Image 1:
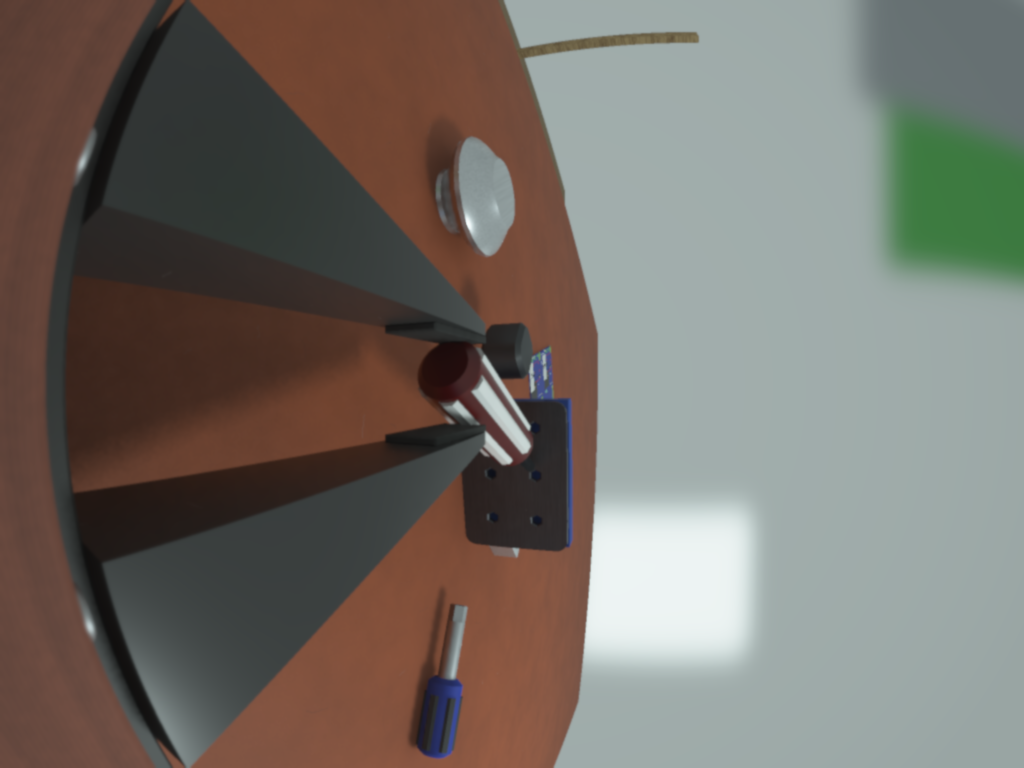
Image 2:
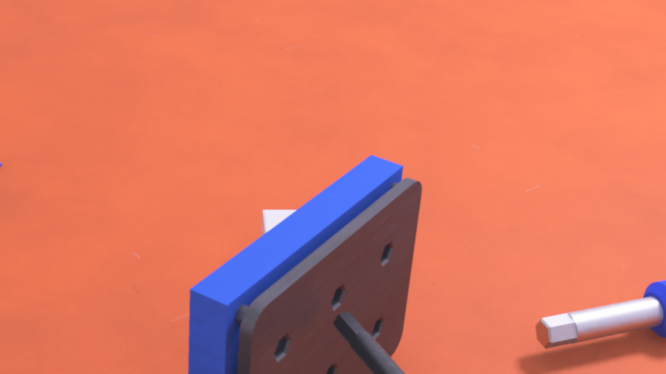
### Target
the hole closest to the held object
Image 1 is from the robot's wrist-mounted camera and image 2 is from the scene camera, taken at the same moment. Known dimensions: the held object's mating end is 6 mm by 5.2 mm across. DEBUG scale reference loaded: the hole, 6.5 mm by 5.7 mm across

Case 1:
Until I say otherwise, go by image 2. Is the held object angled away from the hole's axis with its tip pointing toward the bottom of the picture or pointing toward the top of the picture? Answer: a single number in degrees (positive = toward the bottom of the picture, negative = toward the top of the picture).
-18

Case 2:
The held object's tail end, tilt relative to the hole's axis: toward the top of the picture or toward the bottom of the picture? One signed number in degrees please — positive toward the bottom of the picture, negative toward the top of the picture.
18

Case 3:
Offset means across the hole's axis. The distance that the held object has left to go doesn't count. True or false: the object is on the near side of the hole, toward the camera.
True

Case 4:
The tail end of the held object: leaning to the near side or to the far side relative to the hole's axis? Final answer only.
near side

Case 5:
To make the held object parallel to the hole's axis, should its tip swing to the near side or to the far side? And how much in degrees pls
near side, 24 deg

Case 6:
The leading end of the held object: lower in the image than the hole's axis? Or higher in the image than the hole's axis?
lower
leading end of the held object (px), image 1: [530, 467]
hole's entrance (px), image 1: [535, 475]
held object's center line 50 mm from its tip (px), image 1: [505, 437]
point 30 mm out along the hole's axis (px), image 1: [521, 491]
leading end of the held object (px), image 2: [341, 319]
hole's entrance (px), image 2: [338, 297]
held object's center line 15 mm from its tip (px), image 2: [370, 352]
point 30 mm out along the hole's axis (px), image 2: [436, 337]
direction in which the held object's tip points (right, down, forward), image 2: [-0.49, -0.46, 0.74]
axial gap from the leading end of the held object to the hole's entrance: 5.0 mm
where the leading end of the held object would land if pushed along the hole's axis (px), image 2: [325, 313]
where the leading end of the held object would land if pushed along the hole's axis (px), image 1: [532, 464]
